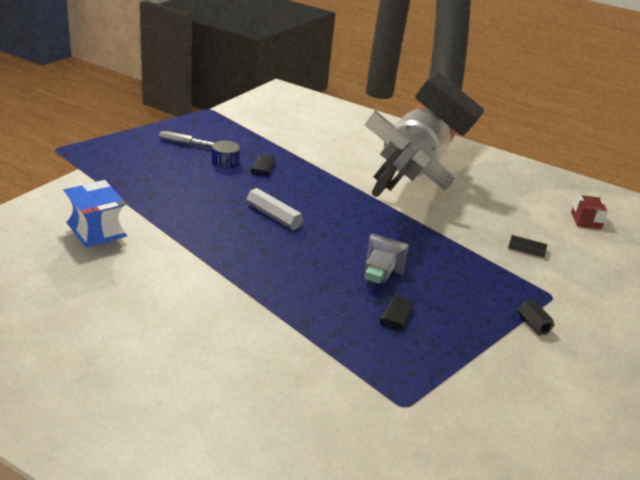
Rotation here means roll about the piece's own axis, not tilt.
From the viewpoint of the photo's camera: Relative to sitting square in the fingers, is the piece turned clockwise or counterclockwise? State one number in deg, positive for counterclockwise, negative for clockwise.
11
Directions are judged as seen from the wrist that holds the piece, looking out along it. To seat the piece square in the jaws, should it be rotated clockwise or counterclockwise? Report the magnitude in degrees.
Counterclockwise, 11°
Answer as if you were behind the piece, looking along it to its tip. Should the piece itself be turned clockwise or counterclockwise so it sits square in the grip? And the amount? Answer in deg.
Counterclockwise, 11°
